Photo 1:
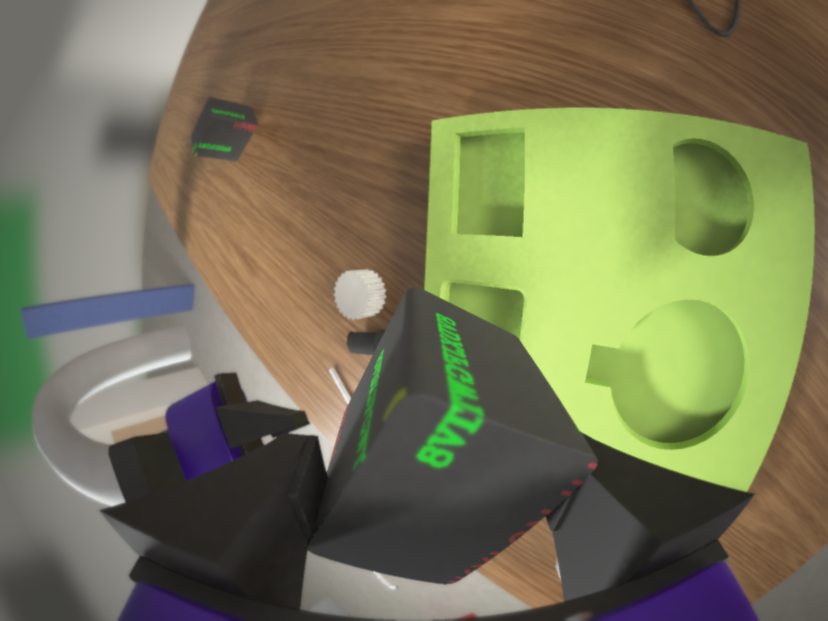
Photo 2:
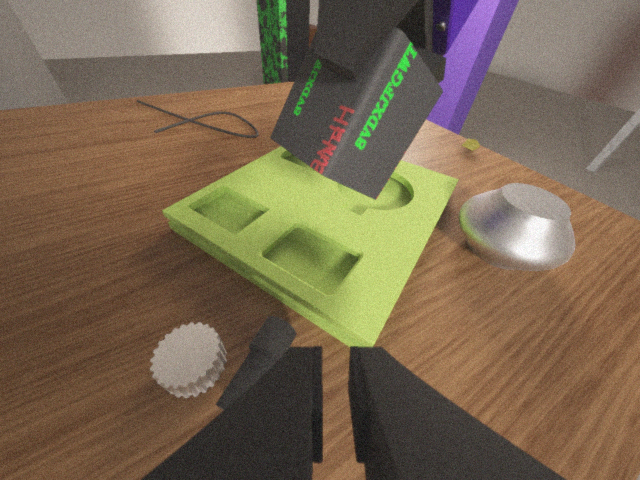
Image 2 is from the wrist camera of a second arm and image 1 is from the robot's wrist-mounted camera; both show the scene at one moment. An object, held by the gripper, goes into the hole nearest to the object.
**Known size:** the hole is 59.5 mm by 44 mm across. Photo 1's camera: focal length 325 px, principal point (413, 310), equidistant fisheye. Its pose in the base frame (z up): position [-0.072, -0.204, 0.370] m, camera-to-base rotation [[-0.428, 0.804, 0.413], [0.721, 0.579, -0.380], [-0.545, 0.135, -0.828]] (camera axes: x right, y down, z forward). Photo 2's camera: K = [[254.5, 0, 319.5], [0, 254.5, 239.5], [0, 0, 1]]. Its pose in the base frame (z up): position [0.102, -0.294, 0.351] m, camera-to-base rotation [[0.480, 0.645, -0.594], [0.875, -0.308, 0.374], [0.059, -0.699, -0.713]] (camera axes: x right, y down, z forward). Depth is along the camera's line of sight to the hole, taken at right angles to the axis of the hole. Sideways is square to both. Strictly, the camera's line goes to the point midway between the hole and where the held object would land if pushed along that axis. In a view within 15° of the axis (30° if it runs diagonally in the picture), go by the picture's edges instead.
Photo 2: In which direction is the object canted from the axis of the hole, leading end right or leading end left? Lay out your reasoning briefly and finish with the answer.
Leading end at (321, 168)
50 mm back along its center line: (369, 75)
If it were straight, that would be at (329, 59)
The difference has a component of 45.6 px right
At about 2.2 px/mm, that's 45.6 / 2.2 = 20.7 mm
Its back end leans asin(20.7 / 50) = 24° that way, so its leading end points left
=> Left
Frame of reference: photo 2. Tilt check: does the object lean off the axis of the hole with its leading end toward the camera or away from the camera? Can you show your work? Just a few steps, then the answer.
If it were straight, the object would be seen about 60° from end-on
It's seen about 86° from end-on
Its back end leans 86 - 60 = 26° away from the camera, so its leading end points toward the camera
=> Toward
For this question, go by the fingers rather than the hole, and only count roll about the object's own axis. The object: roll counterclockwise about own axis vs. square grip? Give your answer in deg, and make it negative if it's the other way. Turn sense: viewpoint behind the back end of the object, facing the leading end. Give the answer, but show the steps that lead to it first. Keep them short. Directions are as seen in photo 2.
Across its leading end, its midline runs from (290, 153) to (346, 180)
Square in the fingers, that would run from (303, 161) to (334, 172)
So it's rolled about 27° clockwise
=> -27
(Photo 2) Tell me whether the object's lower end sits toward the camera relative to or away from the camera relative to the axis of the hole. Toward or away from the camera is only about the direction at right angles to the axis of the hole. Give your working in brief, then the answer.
Photo 2: leading end at (321, 168), hole at (311, 252)
Photo 1: leading end at (427, 383), hole at (477, 342)
Let g be the gap along the axis, d the offset away from photo 2's camera, and s the offset to the right in photo 2
s ≈ 2.8 mm
In photo 2 it looks 47.1 mm out along the axis: 0.66 g + 0.75 d - 0.01 s = 47.1
In photo 1 it looks 21.9 mm out along the axis: 0.44 g - 0.89 d + 0.11 s = 21.9
Solving: g = 63.4 mm, d = 7.1 mm
=> Away
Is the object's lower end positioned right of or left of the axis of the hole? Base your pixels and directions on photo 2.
Right
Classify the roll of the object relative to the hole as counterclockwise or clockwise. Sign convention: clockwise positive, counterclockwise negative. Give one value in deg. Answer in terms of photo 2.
27
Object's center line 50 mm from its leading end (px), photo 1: (435, 498)
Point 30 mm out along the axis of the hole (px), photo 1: (452, 357)
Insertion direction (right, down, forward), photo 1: [0.54, -0.14, 0.83]
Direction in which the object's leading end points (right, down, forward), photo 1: [0.00, -0.33, 0.94]
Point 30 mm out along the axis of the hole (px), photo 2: (313, 221)
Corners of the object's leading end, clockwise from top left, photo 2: (267, 136), (320, 163), (378, 201), (322, 175)
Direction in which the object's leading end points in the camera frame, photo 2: [-0.47, 0.82, 0.31]
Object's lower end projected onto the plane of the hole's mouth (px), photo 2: (316, 246)
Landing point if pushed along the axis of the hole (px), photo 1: (490, 343)
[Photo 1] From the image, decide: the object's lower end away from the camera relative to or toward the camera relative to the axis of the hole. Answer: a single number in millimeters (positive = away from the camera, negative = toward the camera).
-6.2
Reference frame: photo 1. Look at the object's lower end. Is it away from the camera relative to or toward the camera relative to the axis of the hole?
Toward
